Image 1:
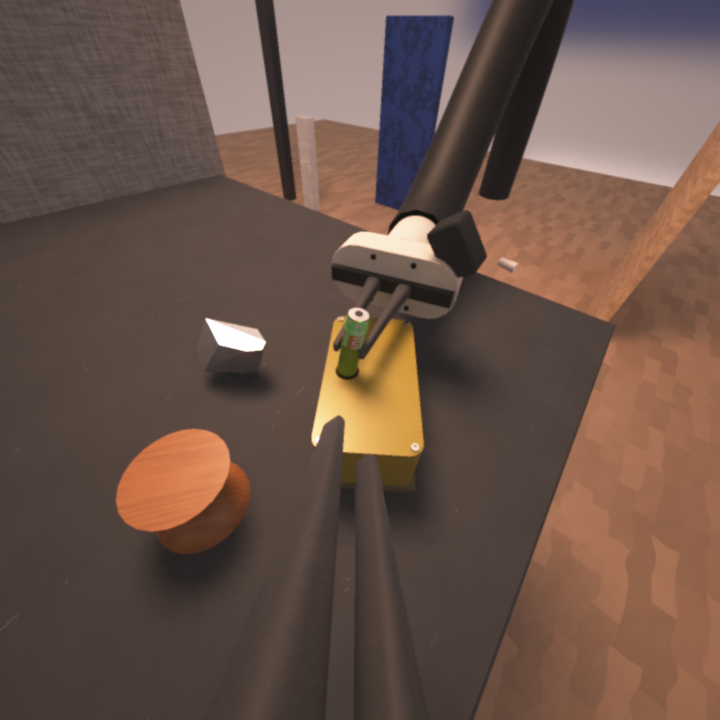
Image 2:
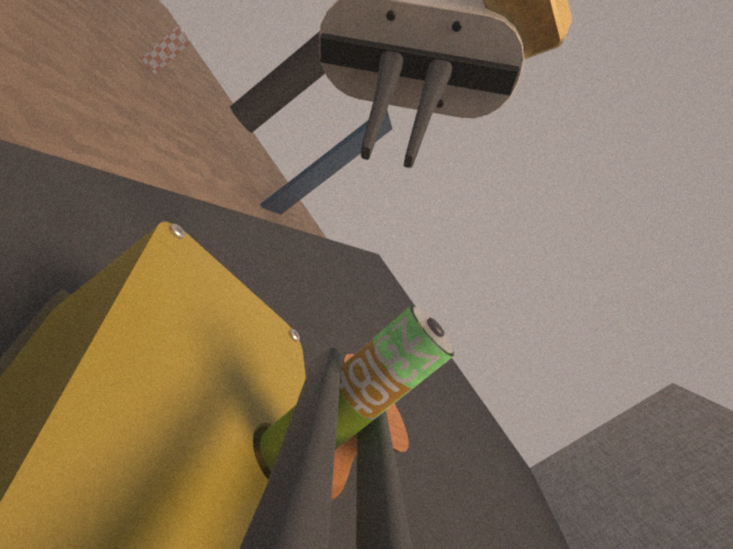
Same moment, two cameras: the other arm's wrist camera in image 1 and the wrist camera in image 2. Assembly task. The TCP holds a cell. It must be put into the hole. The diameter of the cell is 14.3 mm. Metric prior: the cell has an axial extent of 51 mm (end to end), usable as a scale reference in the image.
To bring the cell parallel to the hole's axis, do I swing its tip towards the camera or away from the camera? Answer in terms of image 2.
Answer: Towards

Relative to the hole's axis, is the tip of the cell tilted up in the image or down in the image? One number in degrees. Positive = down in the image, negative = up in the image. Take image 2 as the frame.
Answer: 5

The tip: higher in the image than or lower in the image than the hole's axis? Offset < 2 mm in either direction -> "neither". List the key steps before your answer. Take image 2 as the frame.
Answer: Tip at [282, 454], hole at [277, 455]
Gap along the axis ≈ 1.1 mm
Pushed straight in, it lands at [278, 456]
Its miss has a component of 1.7 px down in the image
Scale that way ≈ 4.14 px/mm
Offset = 1.7 / 4.14 = 0.4 mm
Answer: neither
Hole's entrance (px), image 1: [347, 370]
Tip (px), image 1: [346, 369]
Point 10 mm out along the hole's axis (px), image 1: [347, 361]
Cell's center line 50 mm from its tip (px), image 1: [358, 314]
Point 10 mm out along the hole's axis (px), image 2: [308, 434]
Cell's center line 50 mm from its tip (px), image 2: [433, 329]
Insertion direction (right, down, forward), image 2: [-0.81, 0.58, 0.14]
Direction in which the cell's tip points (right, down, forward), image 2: [-0.72, 0.66, 0.23]
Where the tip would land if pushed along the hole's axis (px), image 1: [346, 370]
